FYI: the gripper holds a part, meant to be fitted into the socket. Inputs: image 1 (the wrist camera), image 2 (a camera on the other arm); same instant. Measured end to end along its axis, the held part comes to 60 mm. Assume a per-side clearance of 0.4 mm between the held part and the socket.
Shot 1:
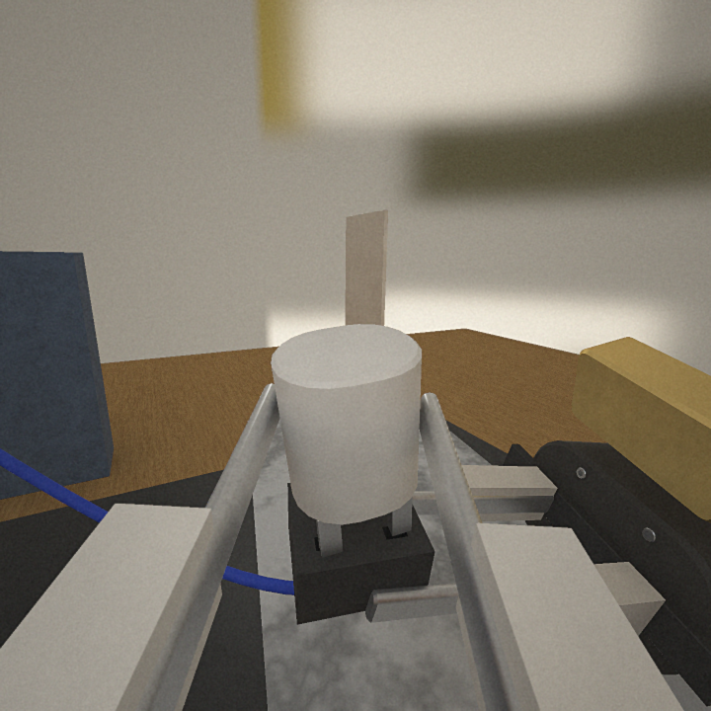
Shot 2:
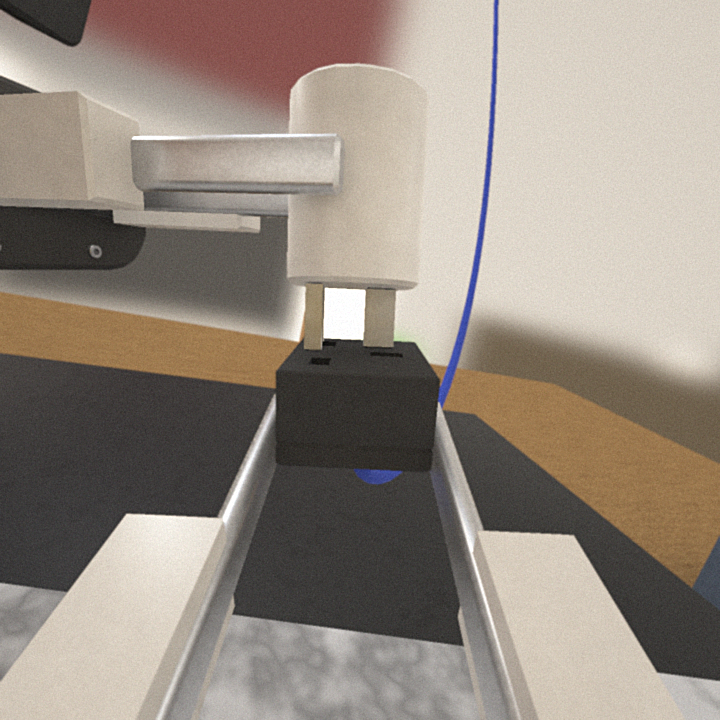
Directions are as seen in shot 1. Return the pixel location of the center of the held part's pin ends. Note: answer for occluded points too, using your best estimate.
(356, 515)
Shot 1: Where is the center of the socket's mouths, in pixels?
(354, 513)
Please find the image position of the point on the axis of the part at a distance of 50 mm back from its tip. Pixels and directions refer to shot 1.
(348, 383)
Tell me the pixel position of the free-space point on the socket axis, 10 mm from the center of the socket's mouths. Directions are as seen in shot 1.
(356, 490)
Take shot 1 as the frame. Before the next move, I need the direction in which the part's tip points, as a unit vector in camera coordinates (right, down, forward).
[0.05, 0.90, 0.44]
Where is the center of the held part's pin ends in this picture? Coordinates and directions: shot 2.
(350, 346)
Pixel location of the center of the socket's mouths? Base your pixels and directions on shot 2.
(359, 353)
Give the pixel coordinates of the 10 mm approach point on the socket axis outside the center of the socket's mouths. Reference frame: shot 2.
(360, 316)
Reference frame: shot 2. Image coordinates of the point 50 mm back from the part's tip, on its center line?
(357, 152)
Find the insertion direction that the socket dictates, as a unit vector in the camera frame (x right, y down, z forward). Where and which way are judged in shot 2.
[-0.05, 0.97, 0.24]
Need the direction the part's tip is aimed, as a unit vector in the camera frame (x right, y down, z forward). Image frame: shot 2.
[-0.04, 0.99, 0.13]
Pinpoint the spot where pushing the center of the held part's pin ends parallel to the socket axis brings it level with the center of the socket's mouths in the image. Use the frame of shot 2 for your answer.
(350, 352)
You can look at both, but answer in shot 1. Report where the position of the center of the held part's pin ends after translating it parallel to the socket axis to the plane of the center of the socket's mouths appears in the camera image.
(356, 519)
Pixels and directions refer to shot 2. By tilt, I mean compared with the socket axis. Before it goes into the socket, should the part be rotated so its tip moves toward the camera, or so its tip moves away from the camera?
It should be rotated so its tip moves away from the camera.
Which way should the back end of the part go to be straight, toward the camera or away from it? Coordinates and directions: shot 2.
Toward the camera, by 6°.
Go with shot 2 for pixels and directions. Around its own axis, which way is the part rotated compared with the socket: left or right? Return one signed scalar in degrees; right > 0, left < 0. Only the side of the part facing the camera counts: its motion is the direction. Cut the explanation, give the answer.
4
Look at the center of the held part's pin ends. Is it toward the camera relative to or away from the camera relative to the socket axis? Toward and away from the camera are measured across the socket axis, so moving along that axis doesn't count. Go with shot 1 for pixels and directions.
toward
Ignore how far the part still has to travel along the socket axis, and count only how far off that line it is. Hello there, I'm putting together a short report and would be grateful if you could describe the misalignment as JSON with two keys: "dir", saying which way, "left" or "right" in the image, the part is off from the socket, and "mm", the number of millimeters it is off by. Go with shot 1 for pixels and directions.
{"dir": "right", "mm": 1}
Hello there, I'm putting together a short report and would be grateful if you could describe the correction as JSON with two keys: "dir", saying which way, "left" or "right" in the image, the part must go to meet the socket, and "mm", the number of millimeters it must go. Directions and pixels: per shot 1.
{"dir": "left", "mm": 1}
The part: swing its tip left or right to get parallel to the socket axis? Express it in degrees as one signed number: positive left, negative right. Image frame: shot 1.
6
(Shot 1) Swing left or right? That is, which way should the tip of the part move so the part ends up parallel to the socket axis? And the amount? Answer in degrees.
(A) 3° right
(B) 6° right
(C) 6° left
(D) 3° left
C
